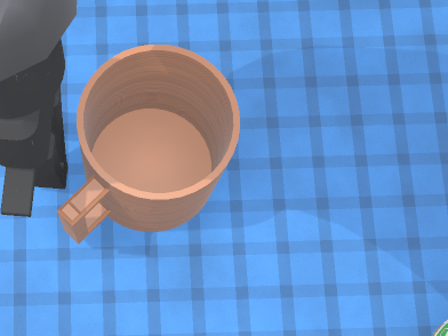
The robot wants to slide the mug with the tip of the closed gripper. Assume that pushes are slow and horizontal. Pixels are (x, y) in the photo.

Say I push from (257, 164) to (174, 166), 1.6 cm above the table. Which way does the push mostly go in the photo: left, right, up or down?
left

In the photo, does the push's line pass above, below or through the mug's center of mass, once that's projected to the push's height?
Through it

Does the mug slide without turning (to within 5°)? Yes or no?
Yes
